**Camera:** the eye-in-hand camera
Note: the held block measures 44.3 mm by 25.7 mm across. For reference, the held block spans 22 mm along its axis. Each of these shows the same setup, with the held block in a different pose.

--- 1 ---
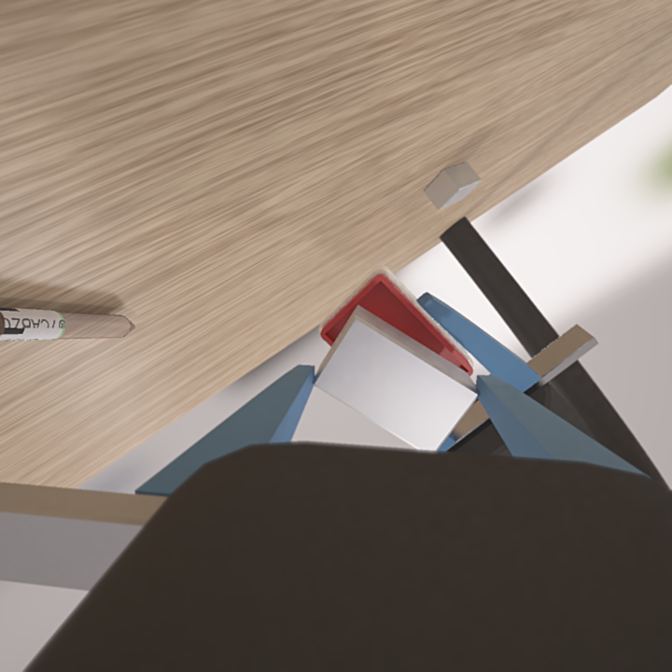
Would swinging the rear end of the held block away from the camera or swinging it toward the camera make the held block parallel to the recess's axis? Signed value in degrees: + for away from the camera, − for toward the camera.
4

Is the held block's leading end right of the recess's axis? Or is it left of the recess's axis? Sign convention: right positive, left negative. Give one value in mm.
-2.2
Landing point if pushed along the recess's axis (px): (390, 358)

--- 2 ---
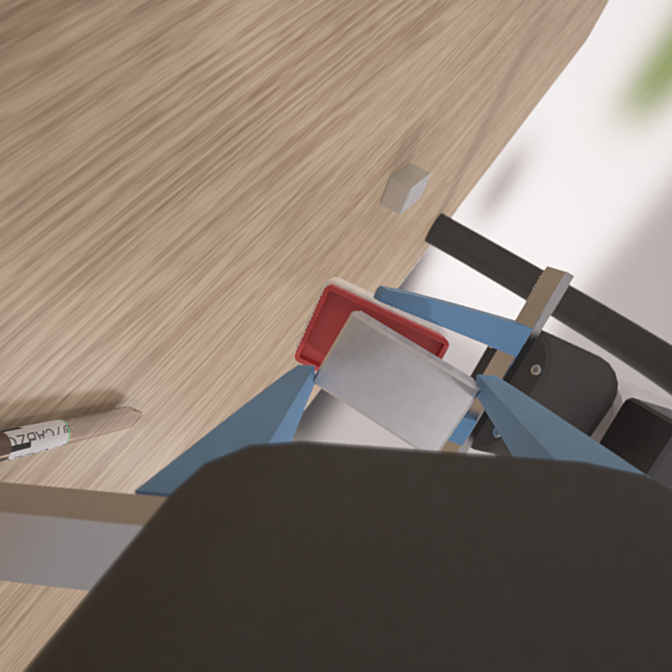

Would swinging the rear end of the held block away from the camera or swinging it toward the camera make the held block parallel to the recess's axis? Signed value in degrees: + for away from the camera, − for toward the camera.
8

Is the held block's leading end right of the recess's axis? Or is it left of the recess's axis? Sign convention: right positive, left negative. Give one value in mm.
9.1
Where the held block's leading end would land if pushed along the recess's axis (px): (394, 364)

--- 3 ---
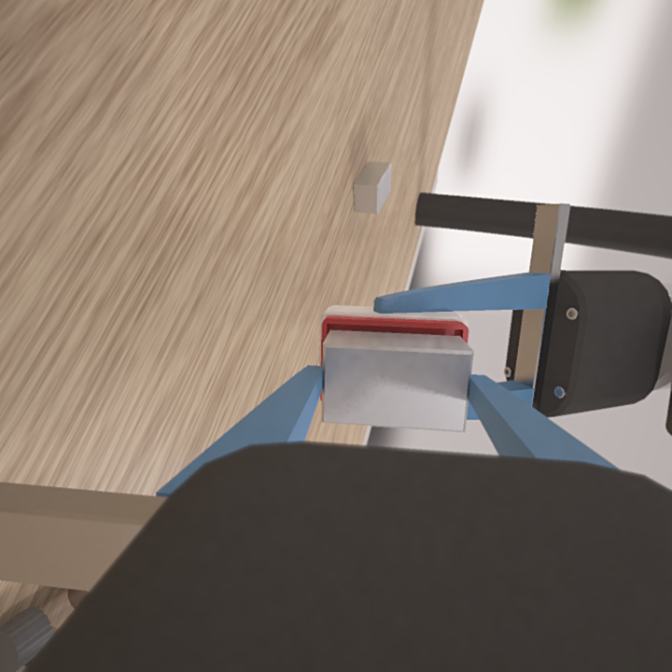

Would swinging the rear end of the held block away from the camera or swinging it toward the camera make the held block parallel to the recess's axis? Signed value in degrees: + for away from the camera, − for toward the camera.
0

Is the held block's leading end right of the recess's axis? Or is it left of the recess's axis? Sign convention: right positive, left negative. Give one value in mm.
0.0
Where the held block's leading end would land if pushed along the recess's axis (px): (391, 366)

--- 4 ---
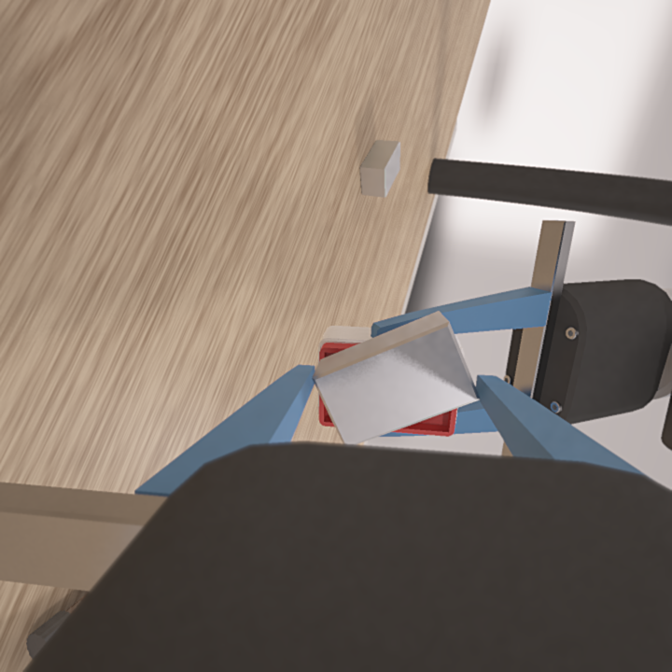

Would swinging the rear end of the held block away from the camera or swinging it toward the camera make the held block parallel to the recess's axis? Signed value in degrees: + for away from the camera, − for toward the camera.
6

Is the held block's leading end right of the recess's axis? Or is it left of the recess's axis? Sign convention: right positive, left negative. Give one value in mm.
1.6
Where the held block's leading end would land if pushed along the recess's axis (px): (391, 364)

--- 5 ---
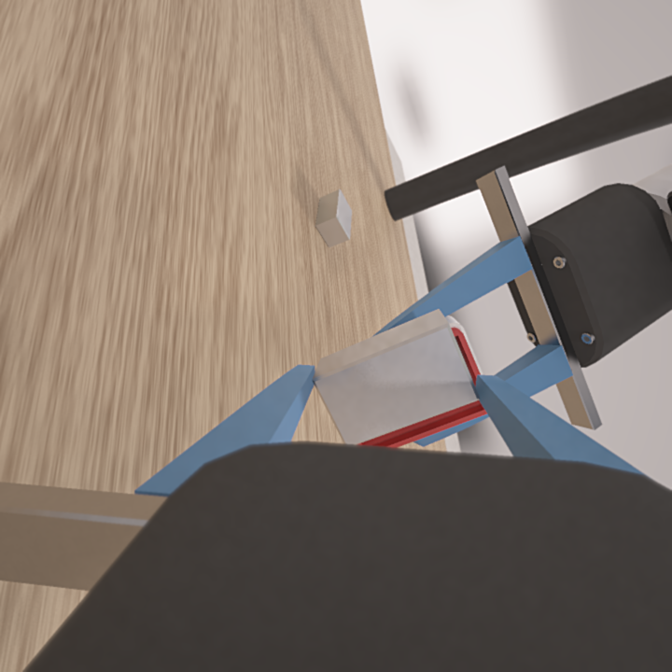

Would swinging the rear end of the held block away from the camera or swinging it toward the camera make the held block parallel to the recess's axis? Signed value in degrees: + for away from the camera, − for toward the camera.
-3

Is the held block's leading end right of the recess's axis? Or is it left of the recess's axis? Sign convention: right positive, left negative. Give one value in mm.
-4.2
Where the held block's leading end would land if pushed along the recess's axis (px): (392, 364)

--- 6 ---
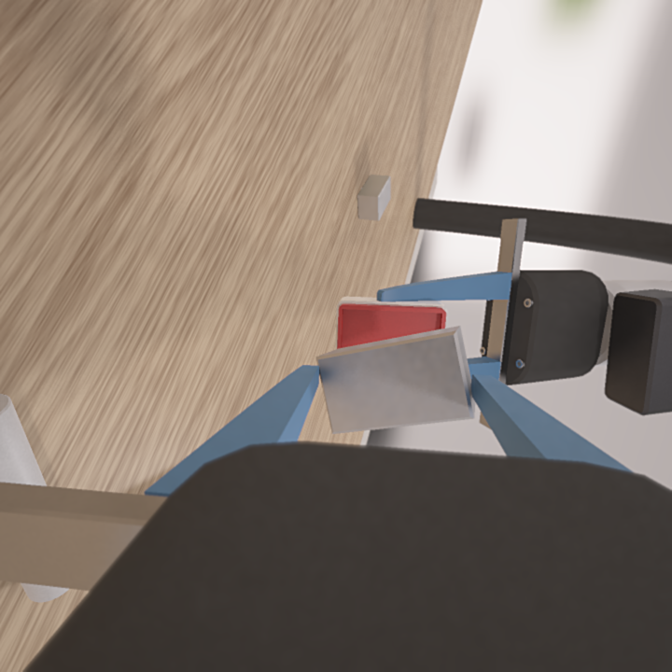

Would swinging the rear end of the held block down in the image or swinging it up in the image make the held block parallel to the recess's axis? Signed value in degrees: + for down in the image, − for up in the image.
6

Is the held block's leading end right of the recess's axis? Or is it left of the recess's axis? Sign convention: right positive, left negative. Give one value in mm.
2.7
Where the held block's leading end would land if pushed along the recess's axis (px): (395, 338)

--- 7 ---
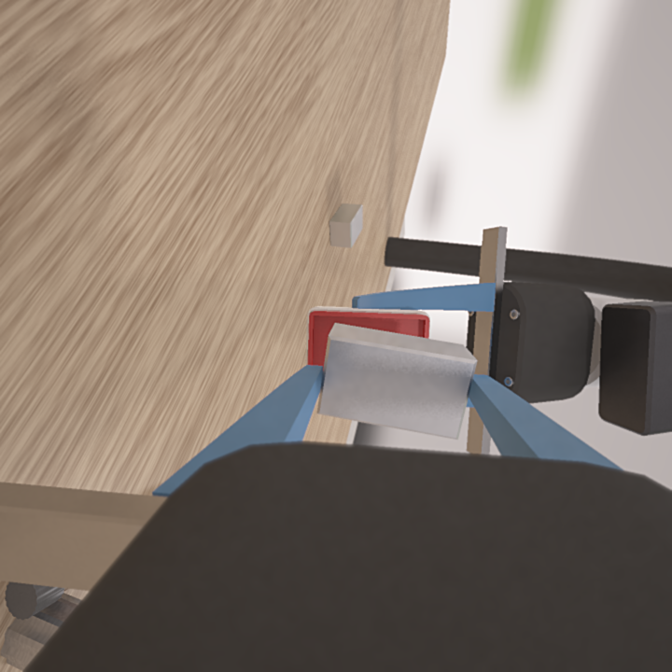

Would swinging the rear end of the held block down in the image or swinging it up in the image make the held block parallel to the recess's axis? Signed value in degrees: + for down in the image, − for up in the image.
-7

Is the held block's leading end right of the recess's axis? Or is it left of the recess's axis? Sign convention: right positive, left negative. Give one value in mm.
7.0
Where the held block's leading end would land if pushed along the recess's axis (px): (383, 355)
